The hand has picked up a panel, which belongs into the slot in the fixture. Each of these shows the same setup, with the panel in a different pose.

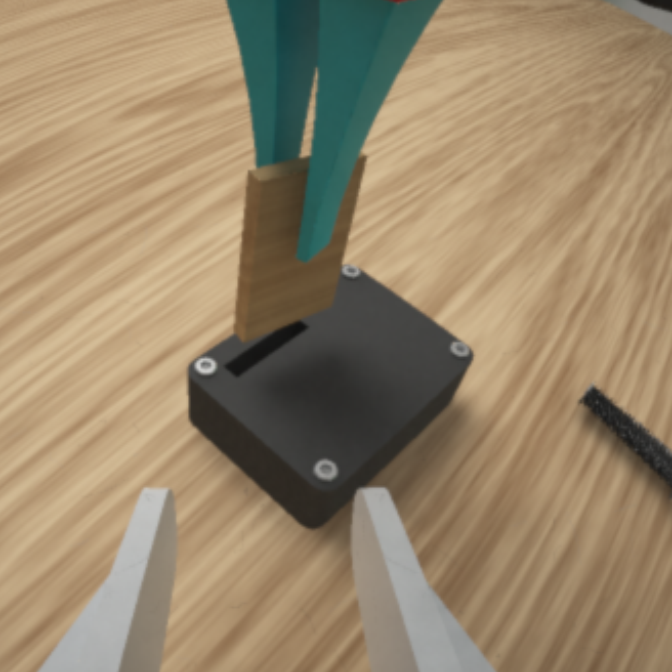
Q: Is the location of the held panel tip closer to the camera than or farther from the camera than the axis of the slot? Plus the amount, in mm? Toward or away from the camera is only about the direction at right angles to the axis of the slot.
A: 2.0 mm closer
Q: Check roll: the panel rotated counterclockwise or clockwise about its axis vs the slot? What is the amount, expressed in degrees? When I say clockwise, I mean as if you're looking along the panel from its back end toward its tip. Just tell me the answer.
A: 11° clockwise
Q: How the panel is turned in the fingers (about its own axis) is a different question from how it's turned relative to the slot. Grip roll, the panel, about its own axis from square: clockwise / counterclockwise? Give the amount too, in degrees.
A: 19° clockwise
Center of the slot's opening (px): (267, 345)
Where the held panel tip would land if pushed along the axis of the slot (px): (278, 352)

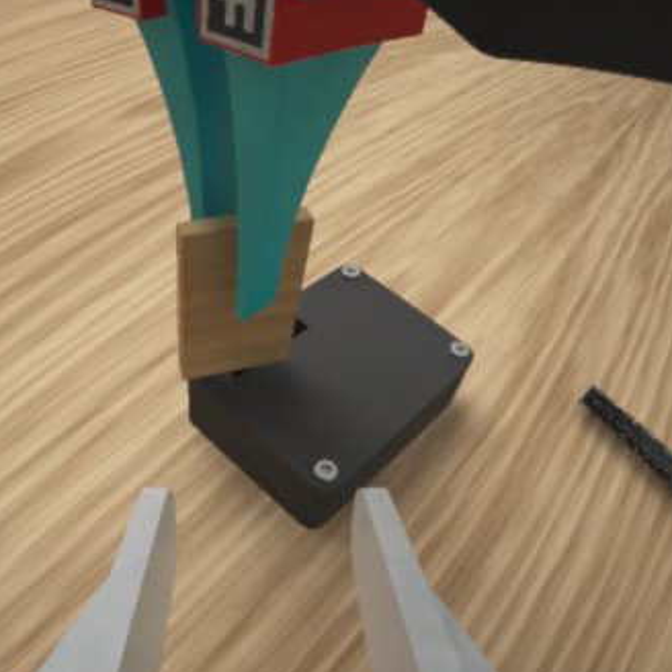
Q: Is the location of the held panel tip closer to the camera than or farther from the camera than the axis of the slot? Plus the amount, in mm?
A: 12.9 mm closer
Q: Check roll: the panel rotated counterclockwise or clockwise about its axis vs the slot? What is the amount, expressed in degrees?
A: 27° clockwise
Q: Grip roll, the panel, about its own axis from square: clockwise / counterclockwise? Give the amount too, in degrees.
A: 27° clockwise
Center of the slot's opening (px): (267, 345)
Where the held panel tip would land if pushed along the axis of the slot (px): (232, 373)

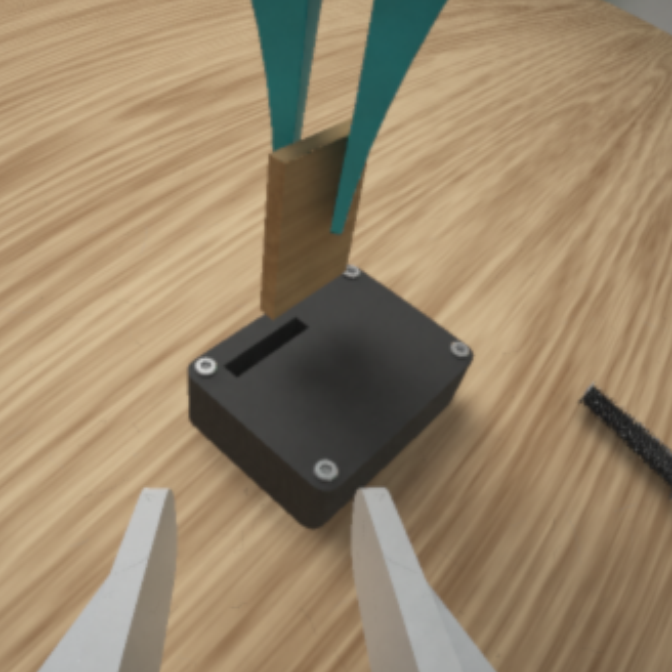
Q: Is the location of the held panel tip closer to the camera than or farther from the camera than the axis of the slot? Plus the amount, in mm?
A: 7.5 mm farther
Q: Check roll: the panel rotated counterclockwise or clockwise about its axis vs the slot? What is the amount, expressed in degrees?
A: 1° clockwise
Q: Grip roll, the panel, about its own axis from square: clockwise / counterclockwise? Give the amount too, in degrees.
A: 31° clockwise
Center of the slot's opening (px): (267, 345)
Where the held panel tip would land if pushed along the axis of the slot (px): (296, 333)

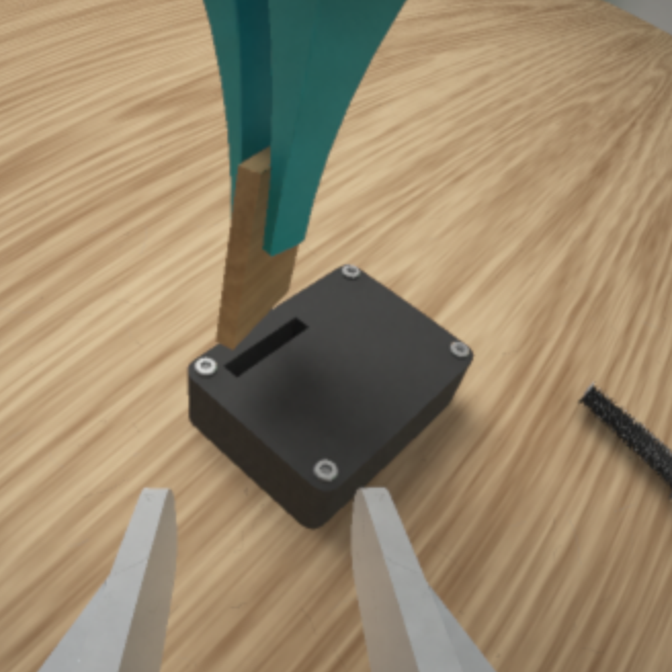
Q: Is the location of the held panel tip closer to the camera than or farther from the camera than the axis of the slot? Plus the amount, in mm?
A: 6.7 mm closer
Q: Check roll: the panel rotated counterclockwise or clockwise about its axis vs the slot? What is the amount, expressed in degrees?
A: 15° counterclockwise
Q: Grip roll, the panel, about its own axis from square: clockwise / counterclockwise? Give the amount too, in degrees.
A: 20° counterclockwise
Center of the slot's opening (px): (267, 345)
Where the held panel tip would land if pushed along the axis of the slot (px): (249, 359)

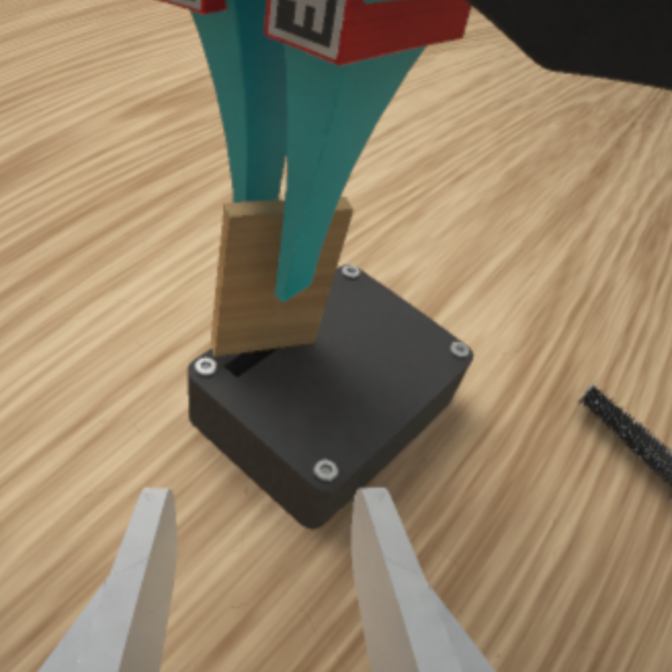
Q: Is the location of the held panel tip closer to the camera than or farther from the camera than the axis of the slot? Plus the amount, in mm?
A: 2.4 mm closer
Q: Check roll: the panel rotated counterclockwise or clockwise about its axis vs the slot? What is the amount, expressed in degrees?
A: 29° clockwise
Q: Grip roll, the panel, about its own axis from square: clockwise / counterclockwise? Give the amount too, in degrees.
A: 29° clockwise
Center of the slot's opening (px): (267, 345)
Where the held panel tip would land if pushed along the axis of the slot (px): (262, 350)

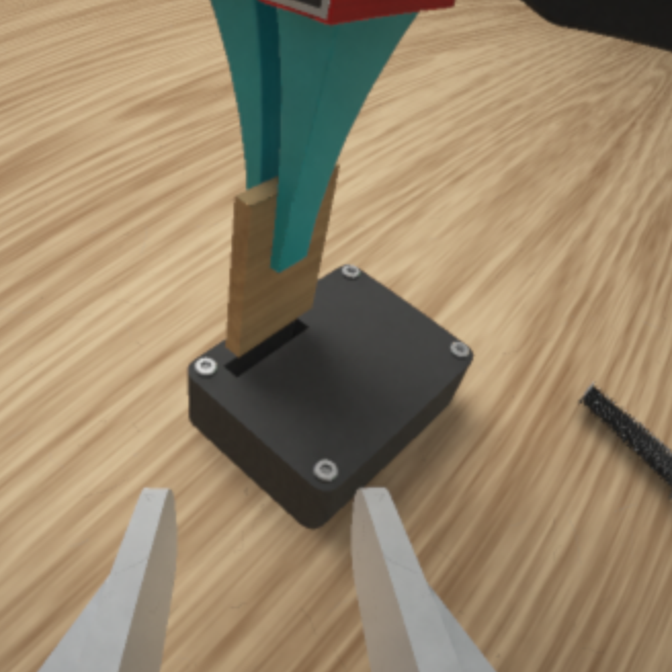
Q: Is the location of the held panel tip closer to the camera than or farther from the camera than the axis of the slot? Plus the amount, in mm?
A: 0.0 mm
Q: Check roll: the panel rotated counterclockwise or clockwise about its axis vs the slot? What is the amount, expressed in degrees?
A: 0°
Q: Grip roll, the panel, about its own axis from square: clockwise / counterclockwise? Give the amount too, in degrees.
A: 0°
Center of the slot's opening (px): (267, 345)
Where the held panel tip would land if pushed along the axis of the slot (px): (267, 345)

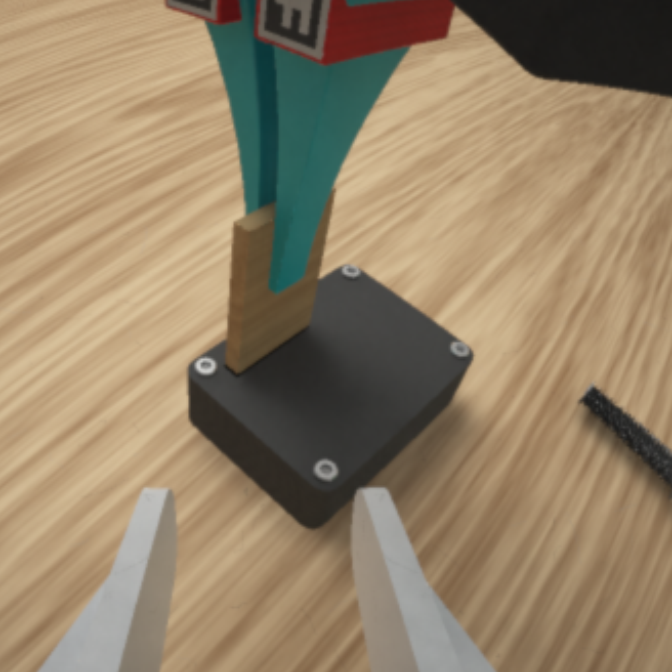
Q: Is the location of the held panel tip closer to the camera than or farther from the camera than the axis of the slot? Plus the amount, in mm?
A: 0.2 mm closer
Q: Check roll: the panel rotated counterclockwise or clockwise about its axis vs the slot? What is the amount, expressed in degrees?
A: 0°
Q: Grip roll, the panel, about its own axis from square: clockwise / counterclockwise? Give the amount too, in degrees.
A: 0°
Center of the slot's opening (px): (267, 345)
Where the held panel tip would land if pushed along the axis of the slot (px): (268, 346)

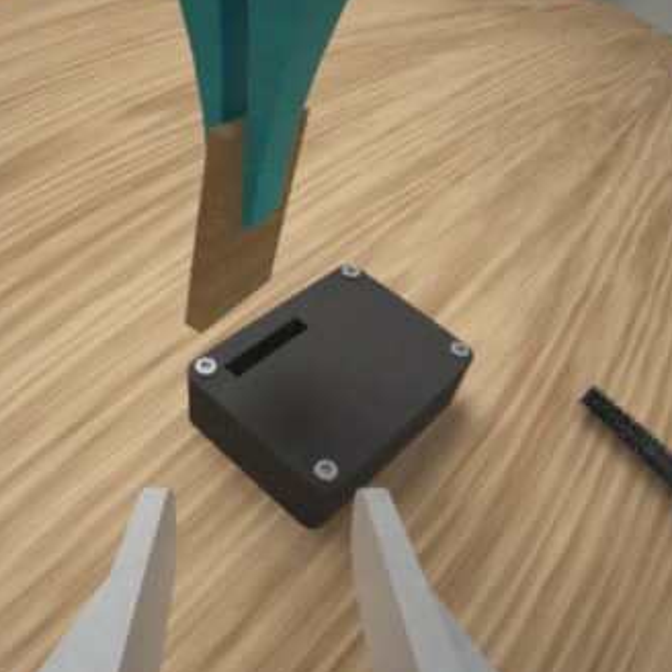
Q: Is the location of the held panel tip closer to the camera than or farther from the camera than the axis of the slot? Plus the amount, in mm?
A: 11.3 mm closer
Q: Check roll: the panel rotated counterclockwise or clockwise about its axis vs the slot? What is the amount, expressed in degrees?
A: 11° counterclockwise
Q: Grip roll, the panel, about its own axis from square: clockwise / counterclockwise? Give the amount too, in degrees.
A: 0°
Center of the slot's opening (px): (267, 345)
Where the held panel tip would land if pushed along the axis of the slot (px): (225, 369)
